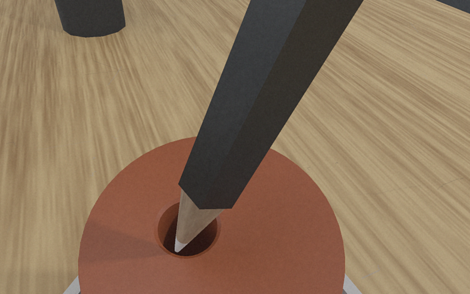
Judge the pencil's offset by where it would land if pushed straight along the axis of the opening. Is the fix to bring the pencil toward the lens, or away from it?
Away from the lens, 4.4 mm.

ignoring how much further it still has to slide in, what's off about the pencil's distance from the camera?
it's too close

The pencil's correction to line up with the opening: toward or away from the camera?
Away

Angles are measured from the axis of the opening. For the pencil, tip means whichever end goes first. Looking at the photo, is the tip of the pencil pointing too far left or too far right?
It's pointing too far left.

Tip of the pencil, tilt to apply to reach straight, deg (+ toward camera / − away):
-3°

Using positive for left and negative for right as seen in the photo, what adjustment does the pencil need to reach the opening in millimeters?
-2.2 mm

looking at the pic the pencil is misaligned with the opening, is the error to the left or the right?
to the left
